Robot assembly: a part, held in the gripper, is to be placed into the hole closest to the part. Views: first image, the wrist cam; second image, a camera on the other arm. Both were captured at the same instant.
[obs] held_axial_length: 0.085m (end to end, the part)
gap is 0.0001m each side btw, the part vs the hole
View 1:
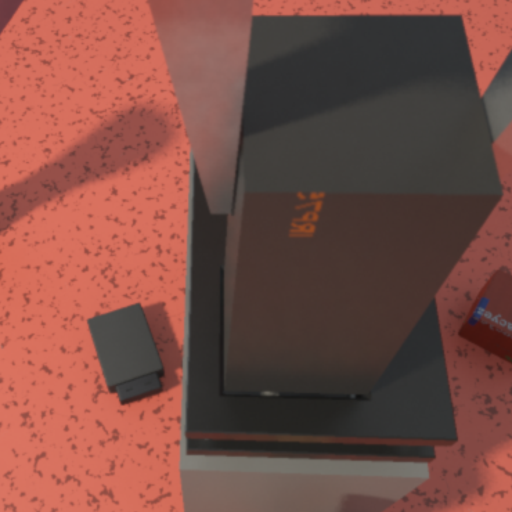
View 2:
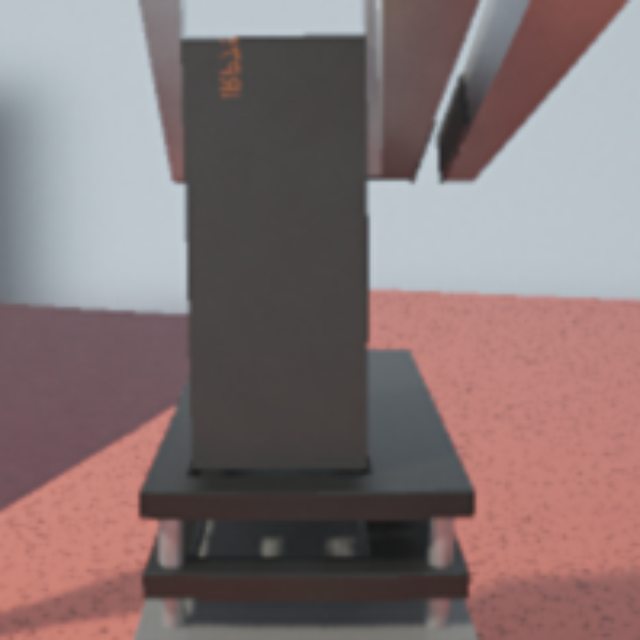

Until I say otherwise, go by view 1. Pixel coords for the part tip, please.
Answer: (292,327)
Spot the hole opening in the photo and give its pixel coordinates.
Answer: (291,329)
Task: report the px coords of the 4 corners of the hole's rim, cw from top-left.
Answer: (223,268), (354,270), (367,396), (223,392)
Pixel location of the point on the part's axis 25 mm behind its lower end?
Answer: (305,282)
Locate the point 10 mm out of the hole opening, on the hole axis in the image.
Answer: (296,313)
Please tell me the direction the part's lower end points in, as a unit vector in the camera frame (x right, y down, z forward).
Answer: [0.04, 0.47, 0.88]
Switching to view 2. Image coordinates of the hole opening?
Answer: (281,446)
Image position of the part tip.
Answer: (281,441)
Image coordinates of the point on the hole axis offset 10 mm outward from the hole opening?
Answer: (280,403)
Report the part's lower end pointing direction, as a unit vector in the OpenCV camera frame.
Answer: [0.03, 0.99, 0.14]
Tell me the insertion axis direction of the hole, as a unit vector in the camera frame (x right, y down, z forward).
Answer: [0.03, 0.99, 0.14]
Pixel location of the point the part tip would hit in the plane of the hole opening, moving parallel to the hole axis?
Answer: (281,447)
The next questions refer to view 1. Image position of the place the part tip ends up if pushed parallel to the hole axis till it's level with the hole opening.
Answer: (291,329)
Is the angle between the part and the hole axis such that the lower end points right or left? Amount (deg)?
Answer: 0°
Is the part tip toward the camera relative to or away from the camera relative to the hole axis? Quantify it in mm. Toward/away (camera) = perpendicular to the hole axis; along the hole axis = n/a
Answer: 0 mm
